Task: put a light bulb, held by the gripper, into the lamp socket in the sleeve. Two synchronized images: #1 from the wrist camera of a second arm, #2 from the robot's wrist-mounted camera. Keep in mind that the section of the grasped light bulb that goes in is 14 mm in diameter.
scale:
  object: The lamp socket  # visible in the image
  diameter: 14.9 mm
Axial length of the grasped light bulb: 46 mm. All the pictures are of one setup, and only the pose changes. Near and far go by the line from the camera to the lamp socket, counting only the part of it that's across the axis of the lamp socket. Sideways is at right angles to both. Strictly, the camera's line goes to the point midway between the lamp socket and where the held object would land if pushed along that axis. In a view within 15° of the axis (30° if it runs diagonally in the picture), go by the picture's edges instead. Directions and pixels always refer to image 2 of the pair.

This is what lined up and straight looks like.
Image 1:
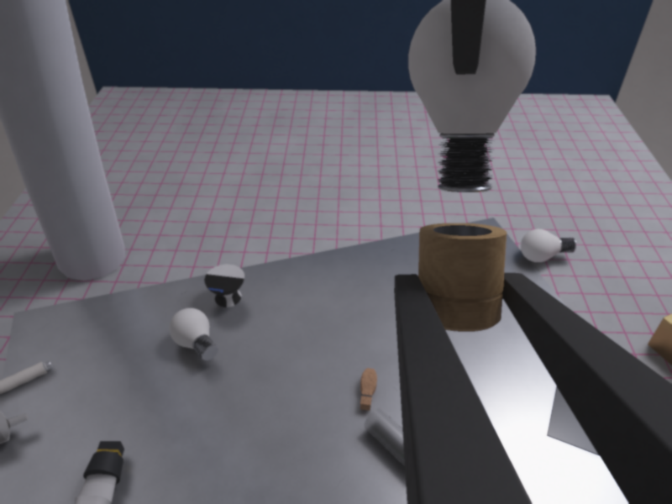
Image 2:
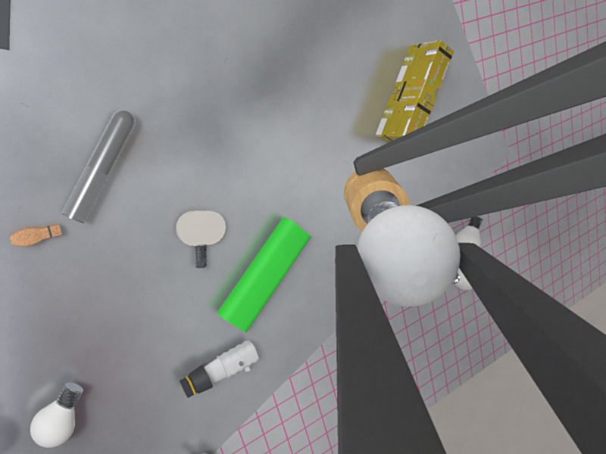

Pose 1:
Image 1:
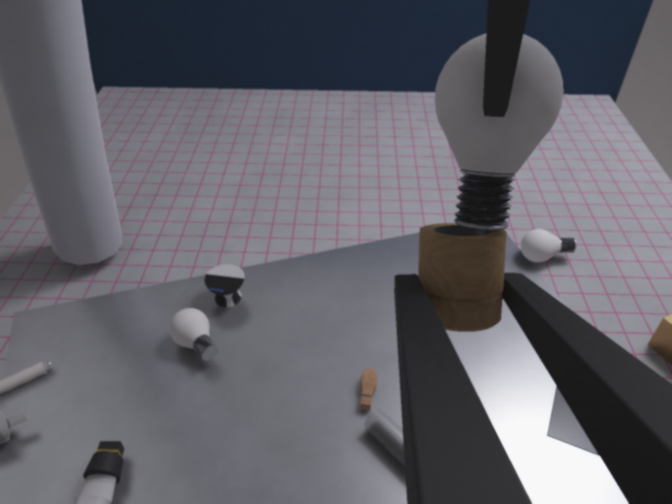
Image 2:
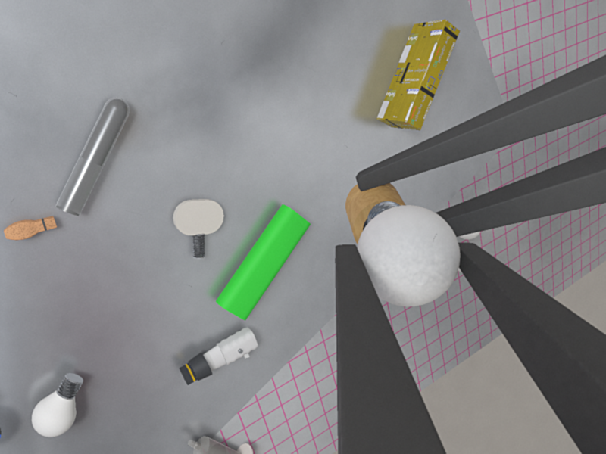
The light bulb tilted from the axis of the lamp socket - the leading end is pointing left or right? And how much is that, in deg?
left, 2°

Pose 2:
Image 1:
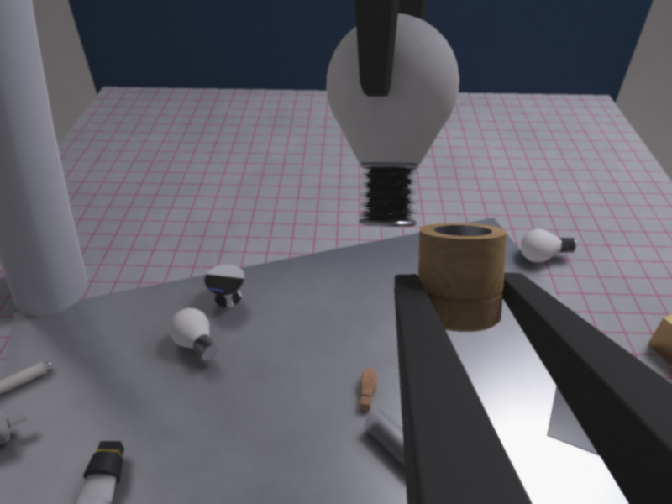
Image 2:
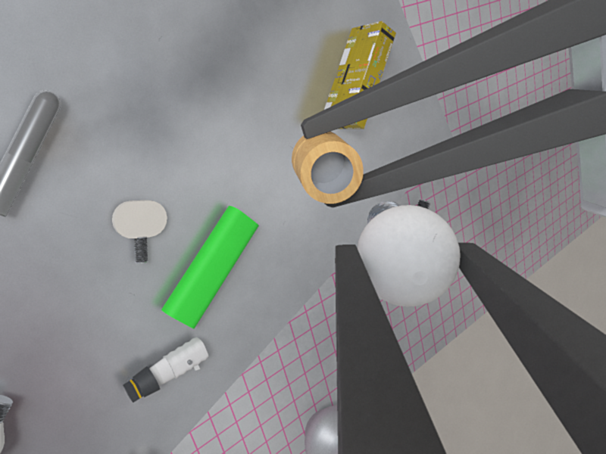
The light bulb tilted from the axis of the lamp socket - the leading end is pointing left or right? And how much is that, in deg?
right, 6°

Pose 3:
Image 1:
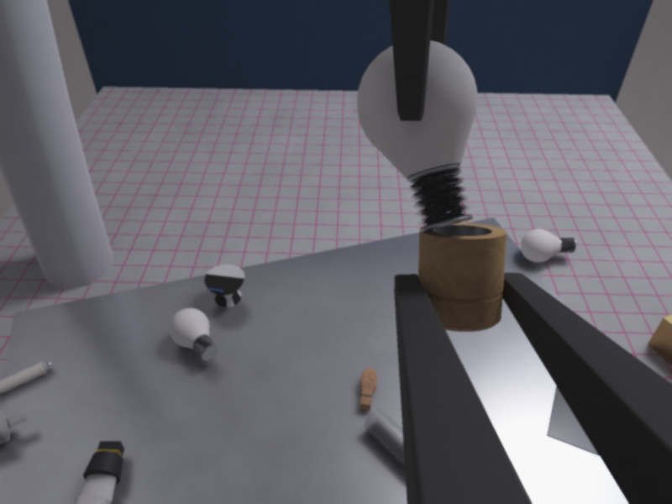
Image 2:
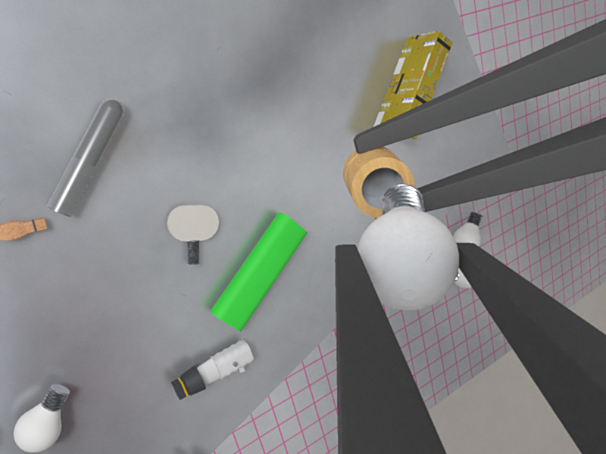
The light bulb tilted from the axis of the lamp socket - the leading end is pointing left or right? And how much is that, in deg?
right, 10°
